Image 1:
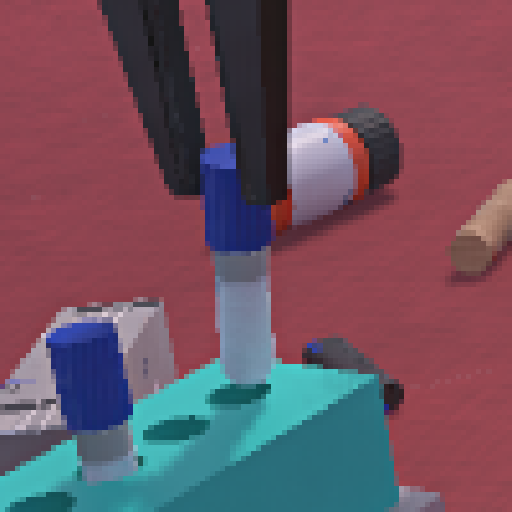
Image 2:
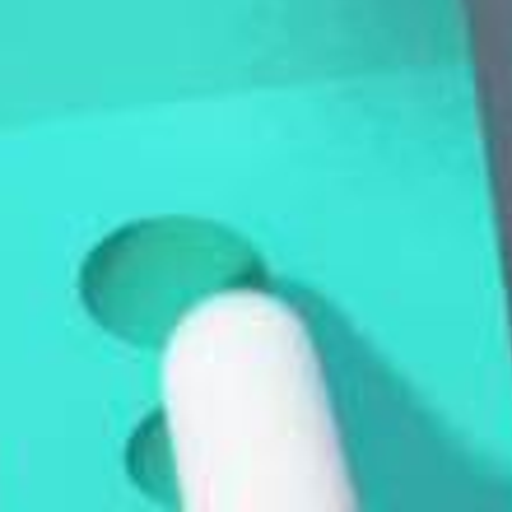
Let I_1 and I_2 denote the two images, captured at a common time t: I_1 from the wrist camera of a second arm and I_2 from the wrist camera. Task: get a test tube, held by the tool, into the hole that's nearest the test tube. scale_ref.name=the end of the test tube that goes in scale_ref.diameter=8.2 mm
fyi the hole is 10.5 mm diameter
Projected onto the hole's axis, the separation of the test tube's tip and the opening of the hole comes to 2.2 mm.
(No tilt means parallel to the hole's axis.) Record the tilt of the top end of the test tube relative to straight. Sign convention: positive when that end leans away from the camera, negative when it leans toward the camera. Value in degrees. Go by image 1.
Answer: -8°
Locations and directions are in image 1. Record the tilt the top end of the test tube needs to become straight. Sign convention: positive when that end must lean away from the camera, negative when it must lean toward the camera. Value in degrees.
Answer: 8°
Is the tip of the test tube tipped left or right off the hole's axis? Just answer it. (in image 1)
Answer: Left
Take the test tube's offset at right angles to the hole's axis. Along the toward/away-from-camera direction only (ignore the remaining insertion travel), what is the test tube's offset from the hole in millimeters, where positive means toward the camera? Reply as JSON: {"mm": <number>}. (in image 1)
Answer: {"mm": 2}
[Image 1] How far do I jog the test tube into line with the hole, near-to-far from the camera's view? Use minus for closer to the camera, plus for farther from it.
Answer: +2 mm
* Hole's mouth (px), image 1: (238, 394)
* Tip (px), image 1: (249, 383)
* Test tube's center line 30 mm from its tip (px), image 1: (237, 207)
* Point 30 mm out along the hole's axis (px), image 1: (203, 213)
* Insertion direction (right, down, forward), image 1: [0.16, 0.94, 0.30]
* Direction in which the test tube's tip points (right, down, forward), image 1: [0.03, 0.91, 0.42]
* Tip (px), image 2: (225, 312)
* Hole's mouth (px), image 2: (173, 283)
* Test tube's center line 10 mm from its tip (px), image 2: (262, 474)
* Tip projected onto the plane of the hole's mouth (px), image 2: (225, 279)
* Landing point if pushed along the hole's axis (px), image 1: (251, 396)
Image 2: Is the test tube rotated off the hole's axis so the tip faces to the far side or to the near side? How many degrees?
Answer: Far side, 1 degree
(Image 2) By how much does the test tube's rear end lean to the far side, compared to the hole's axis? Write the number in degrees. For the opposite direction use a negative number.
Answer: -1
